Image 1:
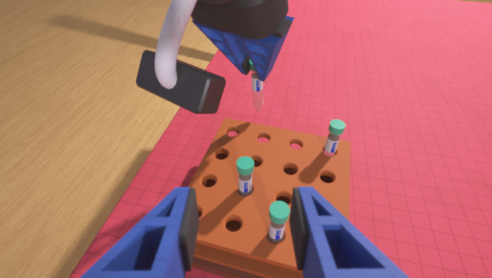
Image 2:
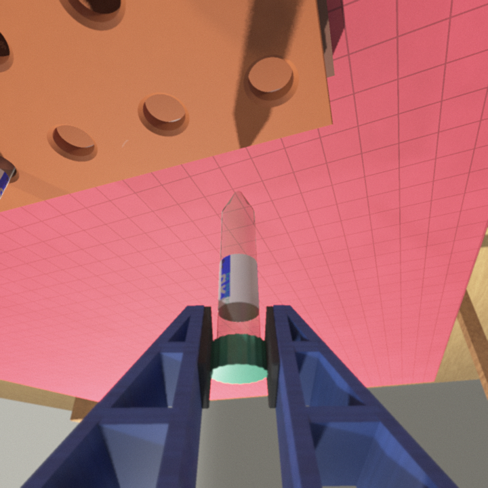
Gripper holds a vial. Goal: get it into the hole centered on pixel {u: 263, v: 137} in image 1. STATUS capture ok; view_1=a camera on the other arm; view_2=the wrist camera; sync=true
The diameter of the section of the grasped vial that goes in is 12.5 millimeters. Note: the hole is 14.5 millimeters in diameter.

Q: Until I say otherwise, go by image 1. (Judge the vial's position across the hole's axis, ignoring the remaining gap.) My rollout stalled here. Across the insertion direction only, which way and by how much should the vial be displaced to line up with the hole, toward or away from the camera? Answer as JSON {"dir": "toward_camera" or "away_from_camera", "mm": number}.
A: {"dir": "toward_camera", "mm": 36.7}

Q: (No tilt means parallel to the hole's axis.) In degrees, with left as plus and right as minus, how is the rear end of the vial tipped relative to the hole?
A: +3°

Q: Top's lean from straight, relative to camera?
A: 5° toward the camera.

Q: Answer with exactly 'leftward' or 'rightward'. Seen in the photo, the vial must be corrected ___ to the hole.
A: rightward
